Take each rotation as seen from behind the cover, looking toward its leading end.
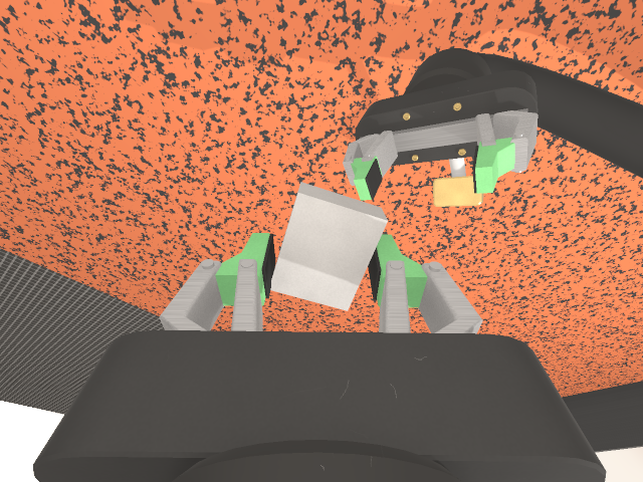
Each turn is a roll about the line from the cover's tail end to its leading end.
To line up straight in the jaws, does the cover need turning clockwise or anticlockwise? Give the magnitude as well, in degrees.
anticlockwise, 18 degrees
